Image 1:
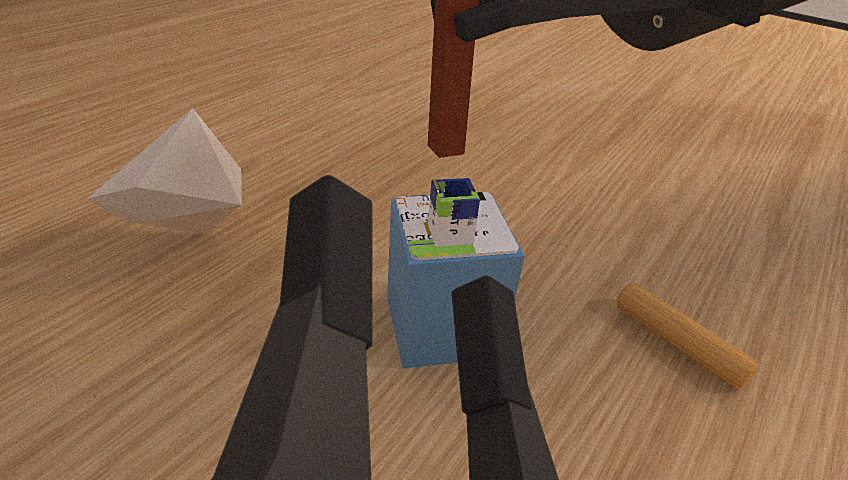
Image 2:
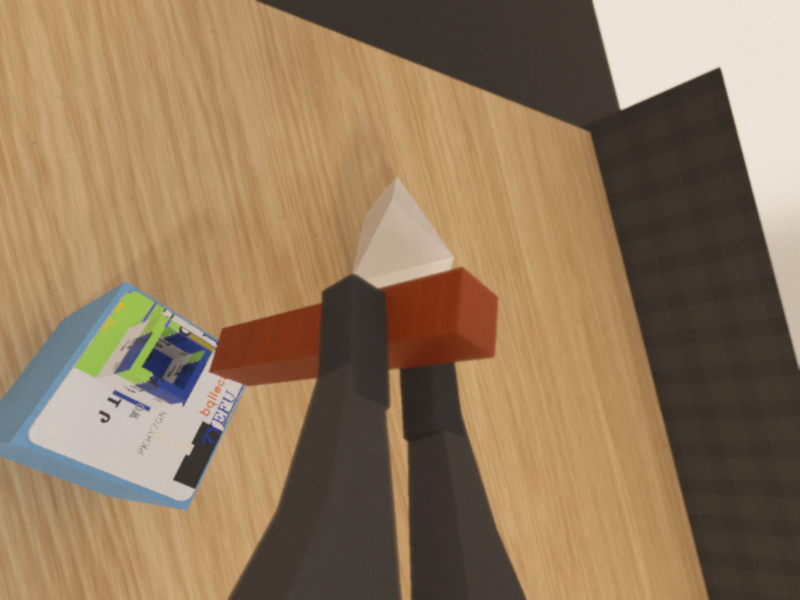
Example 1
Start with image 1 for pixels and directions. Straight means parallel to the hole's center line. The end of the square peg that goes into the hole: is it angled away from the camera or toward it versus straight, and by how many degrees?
Toward the camera, 3°
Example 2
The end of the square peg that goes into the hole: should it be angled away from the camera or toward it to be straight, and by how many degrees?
Away from the camera, 3°
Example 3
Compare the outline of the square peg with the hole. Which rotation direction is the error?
Counterclockwise
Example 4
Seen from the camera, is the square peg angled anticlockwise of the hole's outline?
Yes
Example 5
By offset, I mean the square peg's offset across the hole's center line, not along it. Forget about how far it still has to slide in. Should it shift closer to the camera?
Yes
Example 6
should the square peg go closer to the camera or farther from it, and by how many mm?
closer to the camera, 7 mm
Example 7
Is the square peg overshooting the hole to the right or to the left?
left
